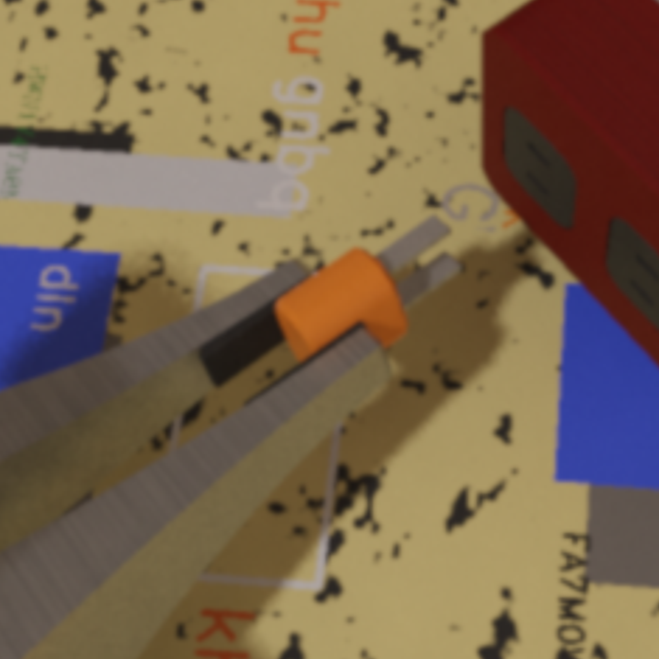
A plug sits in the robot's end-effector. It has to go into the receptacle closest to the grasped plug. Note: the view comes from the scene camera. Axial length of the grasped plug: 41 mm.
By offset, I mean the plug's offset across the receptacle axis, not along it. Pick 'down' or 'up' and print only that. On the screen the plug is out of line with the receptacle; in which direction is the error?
down
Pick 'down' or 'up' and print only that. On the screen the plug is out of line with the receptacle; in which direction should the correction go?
up
